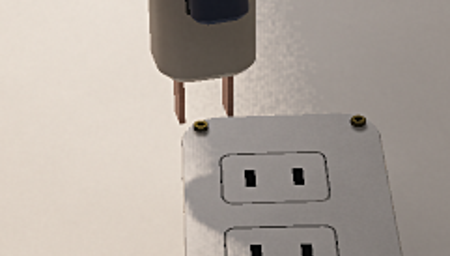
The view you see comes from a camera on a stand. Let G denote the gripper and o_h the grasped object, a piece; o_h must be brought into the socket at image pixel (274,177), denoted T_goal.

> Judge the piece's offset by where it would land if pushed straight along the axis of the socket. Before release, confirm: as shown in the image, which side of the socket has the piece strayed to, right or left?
Left
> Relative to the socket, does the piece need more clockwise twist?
Yes.
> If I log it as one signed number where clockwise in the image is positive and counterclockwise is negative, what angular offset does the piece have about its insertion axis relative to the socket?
-11.2°
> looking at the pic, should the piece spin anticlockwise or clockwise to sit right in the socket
clockwise
